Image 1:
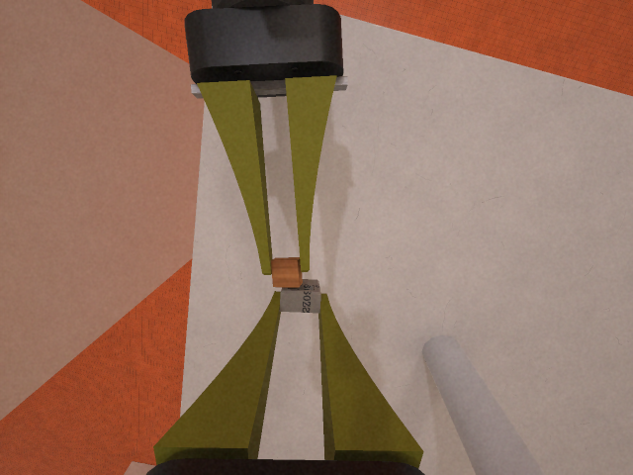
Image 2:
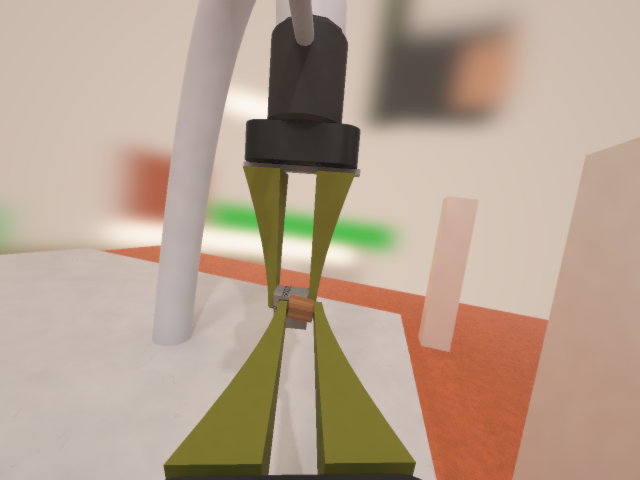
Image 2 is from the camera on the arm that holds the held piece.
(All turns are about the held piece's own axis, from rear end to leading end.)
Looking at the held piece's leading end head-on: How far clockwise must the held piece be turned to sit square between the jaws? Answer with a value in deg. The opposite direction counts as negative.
+14
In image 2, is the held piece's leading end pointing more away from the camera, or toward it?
Away
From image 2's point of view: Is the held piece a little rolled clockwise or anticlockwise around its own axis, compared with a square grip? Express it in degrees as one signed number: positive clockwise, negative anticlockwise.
+14
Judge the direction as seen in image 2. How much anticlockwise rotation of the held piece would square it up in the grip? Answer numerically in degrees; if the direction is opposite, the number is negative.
+14
